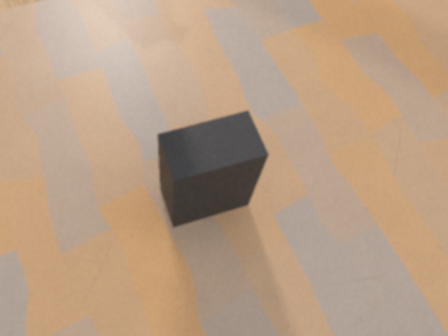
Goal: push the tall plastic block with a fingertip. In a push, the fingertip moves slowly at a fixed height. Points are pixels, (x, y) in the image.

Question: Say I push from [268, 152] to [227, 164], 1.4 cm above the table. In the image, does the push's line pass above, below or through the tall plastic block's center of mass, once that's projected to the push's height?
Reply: Above it

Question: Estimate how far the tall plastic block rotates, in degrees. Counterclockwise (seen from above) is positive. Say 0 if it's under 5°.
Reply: 24
